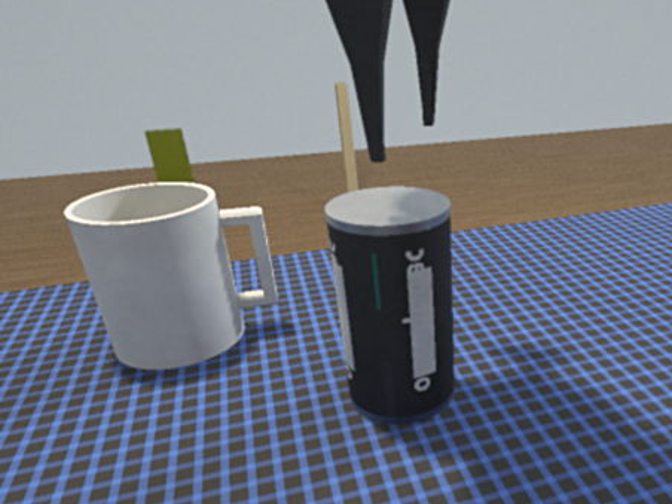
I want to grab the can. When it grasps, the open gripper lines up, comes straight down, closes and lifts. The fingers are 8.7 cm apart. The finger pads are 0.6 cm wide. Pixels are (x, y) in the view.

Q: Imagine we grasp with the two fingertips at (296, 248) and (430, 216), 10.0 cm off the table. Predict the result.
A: A finger catches its edge, and pushes it aside.
